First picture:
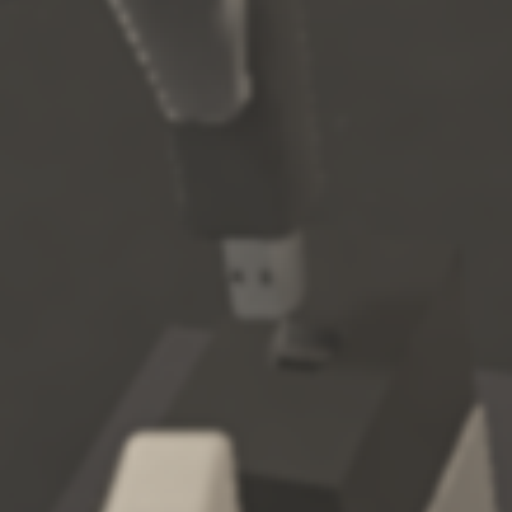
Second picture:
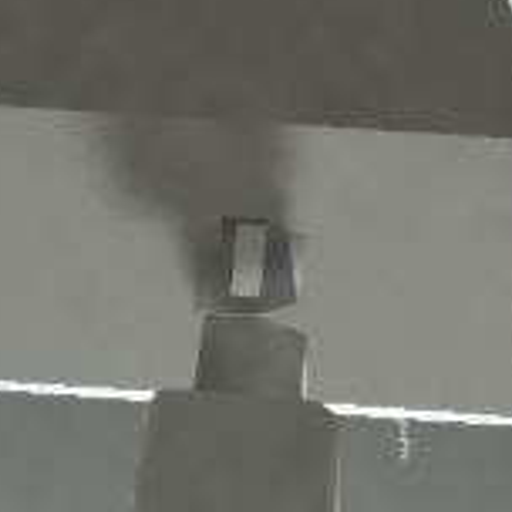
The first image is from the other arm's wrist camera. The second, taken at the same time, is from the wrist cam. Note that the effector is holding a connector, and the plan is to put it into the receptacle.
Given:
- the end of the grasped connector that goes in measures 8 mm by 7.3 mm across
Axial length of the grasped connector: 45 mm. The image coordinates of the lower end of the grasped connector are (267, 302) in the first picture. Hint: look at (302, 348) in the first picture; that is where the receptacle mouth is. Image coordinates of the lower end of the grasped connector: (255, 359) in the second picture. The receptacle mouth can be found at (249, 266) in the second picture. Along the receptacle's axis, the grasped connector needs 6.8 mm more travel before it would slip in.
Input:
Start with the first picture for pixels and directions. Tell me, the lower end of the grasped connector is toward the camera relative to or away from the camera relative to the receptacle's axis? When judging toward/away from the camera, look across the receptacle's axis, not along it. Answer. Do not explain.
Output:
Away

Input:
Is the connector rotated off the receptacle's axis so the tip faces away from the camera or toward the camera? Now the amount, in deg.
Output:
8 deg toward

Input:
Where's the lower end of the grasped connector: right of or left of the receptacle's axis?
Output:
Left

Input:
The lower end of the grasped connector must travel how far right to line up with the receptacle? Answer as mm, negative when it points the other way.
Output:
3.1

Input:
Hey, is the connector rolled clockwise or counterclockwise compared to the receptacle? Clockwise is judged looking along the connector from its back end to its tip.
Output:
Counterclockwise

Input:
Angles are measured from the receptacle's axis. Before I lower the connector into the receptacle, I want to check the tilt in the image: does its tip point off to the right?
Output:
No

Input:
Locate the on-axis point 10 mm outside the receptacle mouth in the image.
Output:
(290, 283)

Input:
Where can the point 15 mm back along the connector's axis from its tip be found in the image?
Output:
(251, 190)

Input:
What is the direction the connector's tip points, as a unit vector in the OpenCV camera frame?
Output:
[0.03, 0.83, 0.56]

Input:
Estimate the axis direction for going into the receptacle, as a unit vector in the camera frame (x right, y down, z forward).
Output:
[0.03, 0.74, 0.68]

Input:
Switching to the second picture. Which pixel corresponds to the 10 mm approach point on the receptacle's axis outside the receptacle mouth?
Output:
(259, 348)

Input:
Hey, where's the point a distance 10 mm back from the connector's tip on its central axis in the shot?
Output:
(245, 450)

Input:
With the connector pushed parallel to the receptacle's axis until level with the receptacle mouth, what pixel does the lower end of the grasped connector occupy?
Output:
(249, 304)

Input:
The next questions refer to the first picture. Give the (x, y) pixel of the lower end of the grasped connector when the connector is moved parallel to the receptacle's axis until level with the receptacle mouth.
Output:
(276, 345)

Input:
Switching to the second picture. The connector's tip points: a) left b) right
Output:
b

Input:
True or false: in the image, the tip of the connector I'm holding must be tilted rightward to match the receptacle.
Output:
False
